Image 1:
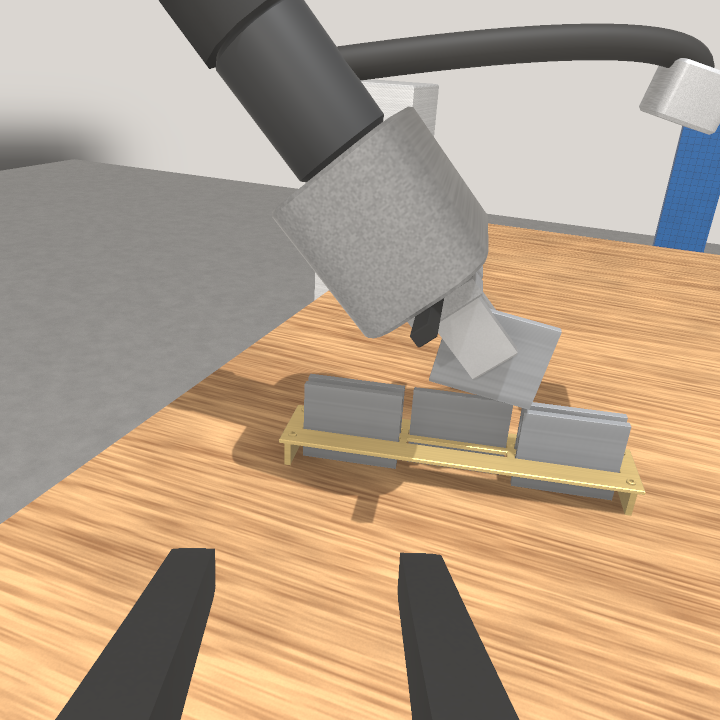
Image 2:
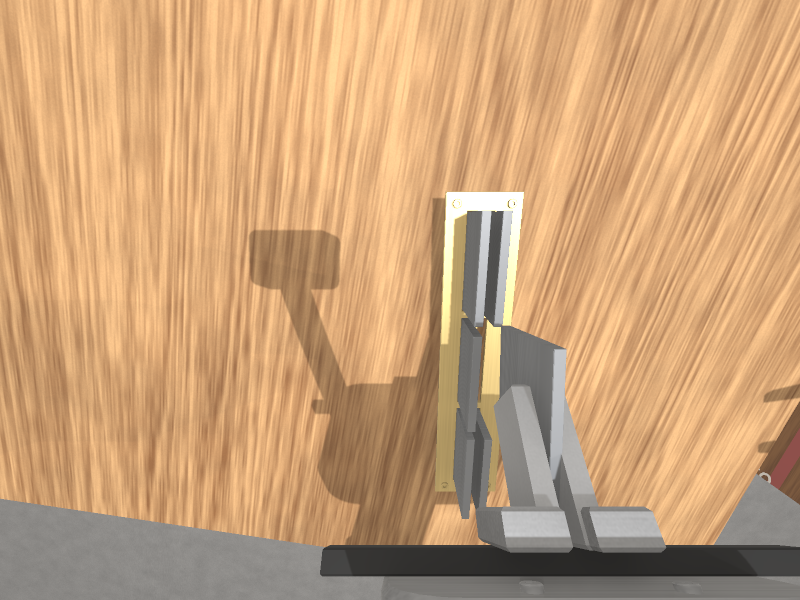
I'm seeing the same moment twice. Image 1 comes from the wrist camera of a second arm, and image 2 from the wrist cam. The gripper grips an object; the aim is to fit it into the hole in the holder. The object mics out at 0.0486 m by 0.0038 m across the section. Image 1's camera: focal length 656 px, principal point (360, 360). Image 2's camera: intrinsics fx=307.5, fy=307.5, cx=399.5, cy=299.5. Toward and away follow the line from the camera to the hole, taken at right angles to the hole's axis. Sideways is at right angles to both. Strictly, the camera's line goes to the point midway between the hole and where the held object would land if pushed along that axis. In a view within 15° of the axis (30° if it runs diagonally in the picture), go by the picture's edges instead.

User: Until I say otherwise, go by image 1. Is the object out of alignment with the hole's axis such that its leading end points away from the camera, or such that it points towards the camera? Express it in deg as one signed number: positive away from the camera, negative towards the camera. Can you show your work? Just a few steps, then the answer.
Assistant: Leading end at (478, 393)
30 mm back along its center line: (499, 338)
If it were straight, that would be at (487, 334)
The difference has a component of 0.8 px towards the camera
At about 0.83 px/mm, that's 0.8 / 0.83 = 1.0 mm
Its rear end leans asin(1.0 / 30) = 2° that way, so its leading end points away from the camera
Answer: +2

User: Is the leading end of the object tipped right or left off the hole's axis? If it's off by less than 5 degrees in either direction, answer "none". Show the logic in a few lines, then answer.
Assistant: Leading end at (478, 393)
30 mm back along its center line: (499, 338)
If it were straight, that would be at (487, 334)
The difference has a component of 12.0 px right
At about 2.26 px/mm, that's 12.0 / 2.26 = 5.3 mm
Its rear end leans asin(5.3 / 30) = 10° that way, so its leading end points left
Answer: left

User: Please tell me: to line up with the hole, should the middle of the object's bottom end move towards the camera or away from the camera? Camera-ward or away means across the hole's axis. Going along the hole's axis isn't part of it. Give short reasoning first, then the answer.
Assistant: Image 1: leading end at (478, 393), hole at (456, 447)
Image 2: leading end at (503, 381), hole at (479, 362)
Let g be the gap along the axis, d the offset away from image 1's camera, and s the offset to the right in image 1
s ≈ 6.8 mm
In image 1 it looks 26.5 mm out along the axis: 0.85 g + 0.52 d - 0.01 s = 26.5
In image 2 it looks 5.1 mm across the axis (right is positive): -0.84 d + 0.54 s = 5.1
Solving: g = 32.3 mm, d = -1.7 mm
Answer: away

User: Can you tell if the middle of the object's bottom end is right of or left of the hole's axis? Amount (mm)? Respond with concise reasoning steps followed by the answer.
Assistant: Leading end at (478, 393), hole at (456, 447)
Gap along the axis ≈ 32.2 mm
Pushed straight in, it lands at (470, 451)
Its miss has a component of 14.0 px right
Scale that way ≈ 2.06 px/mm
Offset = 14.0 / 2.06 = 6.8 mm
Answer: 6.8 mm right

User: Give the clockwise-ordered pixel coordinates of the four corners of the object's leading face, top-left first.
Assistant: (429, 377), (528, 406), (529, 410), (428, 381)

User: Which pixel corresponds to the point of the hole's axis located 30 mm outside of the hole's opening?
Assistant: (463, 393)

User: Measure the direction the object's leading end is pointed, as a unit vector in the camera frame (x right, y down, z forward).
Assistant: [-0.22, 0.85, 0.48]

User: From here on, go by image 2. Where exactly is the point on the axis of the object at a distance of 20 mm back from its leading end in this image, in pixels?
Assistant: (524, 400)

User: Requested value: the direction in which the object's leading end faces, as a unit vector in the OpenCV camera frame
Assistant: [-0.04, -0.08, 1.00]

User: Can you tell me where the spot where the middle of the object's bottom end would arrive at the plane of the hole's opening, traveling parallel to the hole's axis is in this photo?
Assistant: (484, 350)

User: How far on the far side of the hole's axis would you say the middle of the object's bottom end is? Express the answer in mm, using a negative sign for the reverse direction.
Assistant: -4.7

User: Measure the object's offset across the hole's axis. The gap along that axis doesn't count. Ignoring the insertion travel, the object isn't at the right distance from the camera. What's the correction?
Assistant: Move it farther from the camera.
